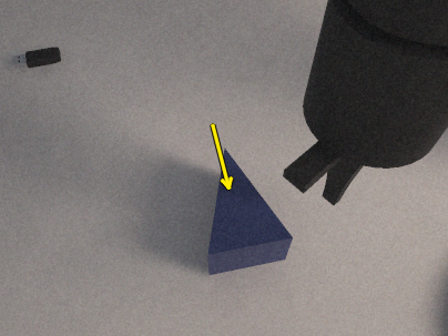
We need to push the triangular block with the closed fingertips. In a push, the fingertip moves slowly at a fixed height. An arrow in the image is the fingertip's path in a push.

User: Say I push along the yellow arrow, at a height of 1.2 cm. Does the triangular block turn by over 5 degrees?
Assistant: No.
